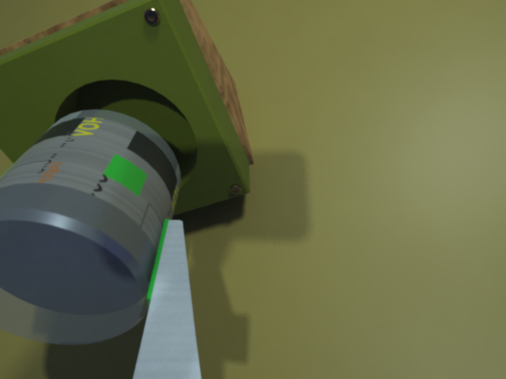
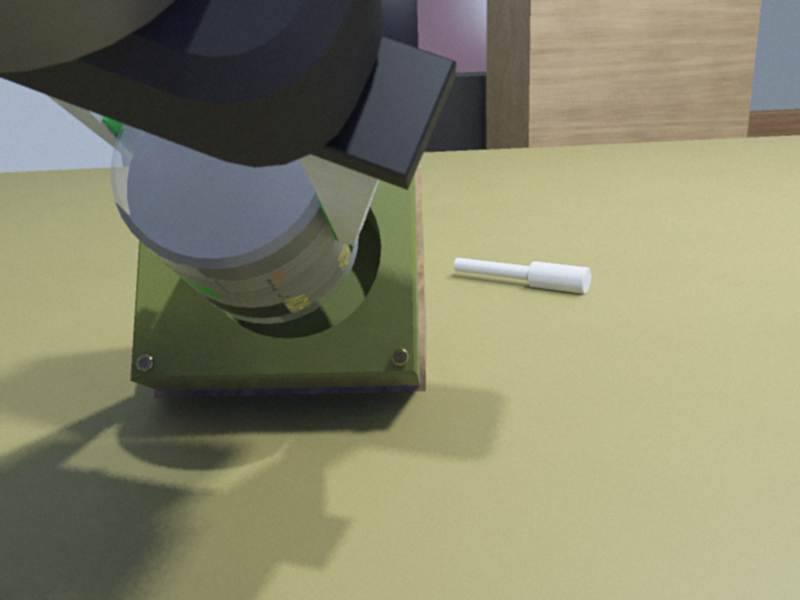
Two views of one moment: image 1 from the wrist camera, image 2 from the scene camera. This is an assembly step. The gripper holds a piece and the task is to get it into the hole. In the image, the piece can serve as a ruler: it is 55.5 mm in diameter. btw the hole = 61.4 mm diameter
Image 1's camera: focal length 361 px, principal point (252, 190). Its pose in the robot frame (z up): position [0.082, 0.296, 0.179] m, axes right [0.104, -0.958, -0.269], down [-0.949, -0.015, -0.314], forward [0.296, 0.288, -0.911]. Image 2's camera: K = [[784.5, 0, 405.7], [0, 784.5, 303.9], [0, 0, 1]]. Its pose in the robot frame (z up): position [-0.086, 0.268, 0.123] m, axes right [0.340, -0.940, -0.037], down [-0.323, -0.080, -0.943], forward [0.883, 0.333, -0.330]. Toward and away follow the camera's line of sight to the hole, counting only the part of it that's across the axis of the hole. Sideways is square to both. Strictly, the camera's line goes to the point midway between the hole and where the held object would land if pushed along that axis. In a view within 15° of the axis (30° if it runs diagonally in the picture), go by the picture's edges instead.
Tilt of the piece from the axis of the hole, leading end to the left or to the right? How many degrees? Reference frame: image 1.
Right, 1 deg
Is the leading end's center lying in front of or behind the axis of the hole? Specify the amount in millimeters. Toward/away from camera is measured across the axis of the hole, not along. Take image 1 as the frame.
Behind, 3.4 mm
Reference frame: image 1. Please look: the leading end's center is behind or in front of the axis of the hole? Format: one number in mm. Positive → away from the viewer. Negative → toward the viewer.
3.4
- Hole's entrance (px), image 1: (127, 147)
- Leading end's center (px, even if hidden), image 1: (113, 170)
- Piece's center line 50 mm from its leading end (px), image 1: (64, 259)
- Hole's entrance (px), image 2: (291, 249)
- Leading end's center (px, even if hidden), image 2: (272, 240)
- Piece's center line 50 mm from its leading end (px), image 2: (231, 177)
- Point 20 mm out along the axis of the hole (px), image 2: (279, 230)
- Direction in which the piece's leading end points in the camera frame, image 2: [0.05, 0.25, 0.97]
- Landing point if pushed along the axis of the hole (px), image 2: (281, 253)
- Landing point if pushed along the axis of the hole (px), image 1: (123, 152)
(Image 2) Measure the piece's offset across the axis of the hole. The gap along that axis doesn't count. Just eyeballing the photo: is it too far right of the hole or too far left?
It's too far left.
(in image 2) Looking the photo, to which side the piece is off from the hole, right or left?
Left
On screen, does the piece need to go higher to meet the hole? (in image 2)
Yes
